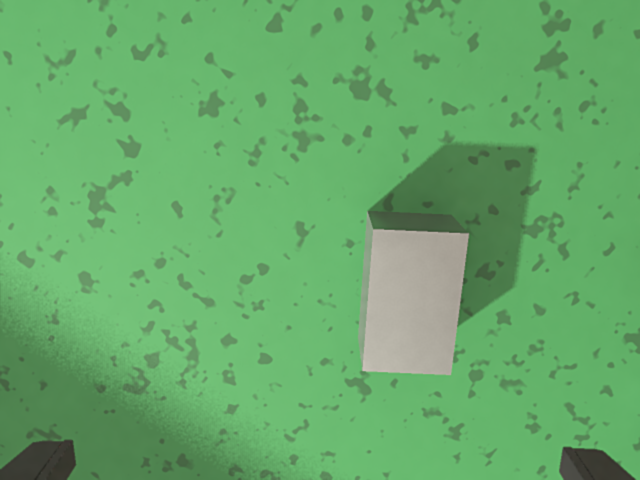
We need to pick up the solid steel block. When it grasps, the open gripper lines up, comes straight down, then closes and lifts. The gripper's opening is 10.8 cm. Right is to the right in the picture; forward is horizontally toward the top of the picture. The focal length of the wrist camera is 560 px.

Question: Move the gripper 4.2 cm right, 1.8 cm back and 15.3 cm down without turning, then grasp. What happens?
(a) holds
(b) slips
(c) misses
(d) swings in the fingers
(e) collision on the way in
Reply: a
